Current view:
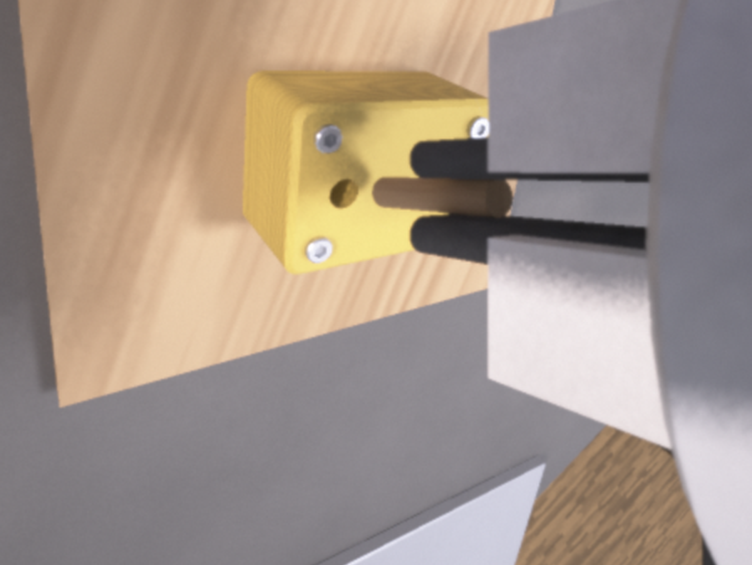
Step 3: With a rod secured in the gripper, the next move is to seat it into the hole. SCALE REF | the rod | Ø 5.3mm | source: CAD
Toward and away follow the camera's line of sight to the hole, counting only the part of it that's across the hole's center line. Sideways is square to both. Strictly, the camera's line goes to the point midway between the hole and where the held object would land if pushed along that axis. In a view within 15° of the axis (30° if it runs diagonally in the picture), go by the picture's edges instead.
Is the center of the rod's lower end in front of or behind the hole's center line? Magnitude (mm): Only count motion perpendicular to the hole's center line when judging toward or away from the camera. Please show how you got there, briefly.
Tip at (384, 192), hole at (344, 193)
Gap along the axis ≈ 5.7 mm
Pushed straight in, it lands at (368, 179)
Its miss has a component of 9.7 px away from the viewer
Scale that way ≈ 4.49 px/mm
Offset = 9.7 / 4.49 = 2.2 mm
So: 2.2 mm behind
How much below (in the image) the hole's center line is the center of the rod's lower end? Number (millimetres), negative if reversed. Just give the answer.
-4.7
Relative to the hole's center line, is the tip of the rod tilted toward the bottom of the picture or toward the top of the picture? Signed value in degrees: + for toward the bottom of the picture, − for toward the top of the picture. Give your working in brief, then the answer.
Tip at (384, 192)
20 mm back along its center line: (462, 196)
If it were straight, that would be at (453, 246)
The difference has a component of 43.4 px toward the top of the picture
At about 6.82 px/mm, that's 43.4 / 6.82 = 6.4 mm
Its back end leans asin(6.4 / 20) = 19° that way, so its tip points toward the bottom of the picture
So: +19
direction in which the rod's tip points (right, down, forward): [-0.64, 0.00, 0.77]
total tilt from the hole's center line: 22°
